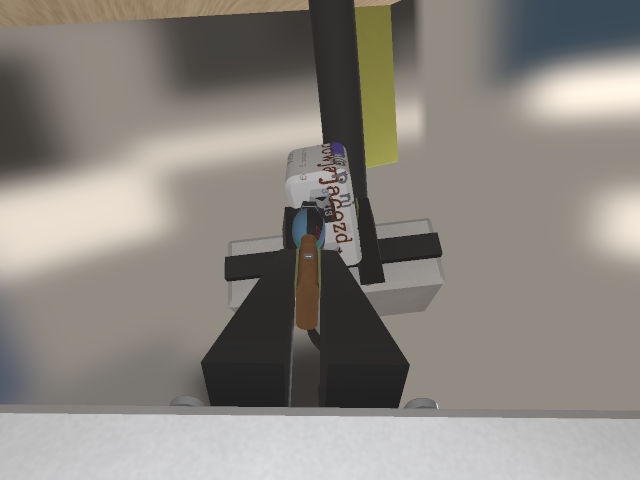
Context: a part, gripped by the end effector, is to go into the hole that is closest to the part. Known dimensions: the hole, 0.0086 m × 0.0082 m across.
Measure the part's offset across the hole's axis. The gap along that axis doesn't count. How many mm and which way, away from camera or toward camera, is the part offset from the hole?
2.4 mm away from the camera.

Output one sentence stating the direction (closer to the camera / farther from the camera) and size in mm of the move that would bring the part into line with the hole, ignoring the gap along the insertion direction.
Move it 2.4 mm closer to the camera.

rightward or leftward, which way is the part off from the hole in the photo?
leftward

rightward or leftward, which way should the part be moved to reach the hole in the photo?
rightward

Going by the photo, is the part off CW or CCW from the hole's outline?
It's off 12° CW.

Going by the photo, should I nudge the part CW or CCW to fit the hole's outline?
Nudge it 12° CCW.

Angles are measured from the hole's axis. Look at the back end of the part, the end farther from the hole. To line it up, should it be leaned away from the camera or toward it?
Away

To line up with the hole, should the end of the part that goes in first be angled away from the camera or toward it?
toward
